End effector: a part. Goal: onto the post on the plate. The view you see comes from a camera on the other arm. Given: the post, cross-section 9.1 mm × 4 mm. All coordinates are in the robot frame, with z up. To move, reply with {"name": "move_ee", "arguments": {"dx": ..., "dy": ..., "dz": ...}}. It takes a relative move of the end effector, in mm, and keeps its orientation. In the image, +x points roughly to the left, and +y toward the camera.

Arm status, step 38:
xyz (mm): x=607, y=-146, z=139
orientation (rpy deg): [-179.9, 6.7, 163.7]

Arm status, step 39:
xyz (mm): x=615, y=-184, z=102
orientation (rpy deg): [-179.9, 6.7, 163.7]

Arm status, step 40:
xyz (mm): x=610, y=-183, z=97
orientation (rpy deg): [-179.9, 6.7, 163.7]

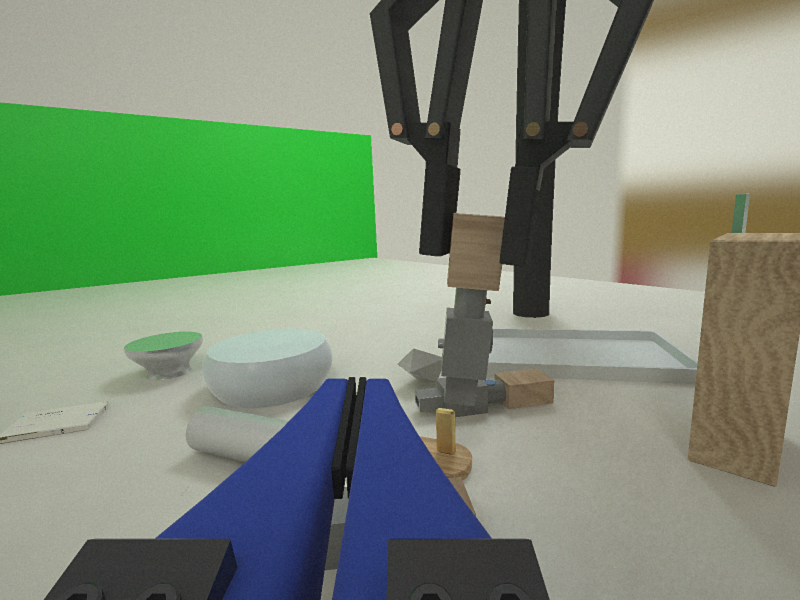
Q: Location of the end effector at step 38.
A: x=607, y=-146, z=139
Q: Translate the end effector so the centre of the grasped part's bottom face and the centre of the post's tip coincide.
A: {"name": "move_ee", "arguments": {"dx": 6, "dy": -3, "dz": -6}}
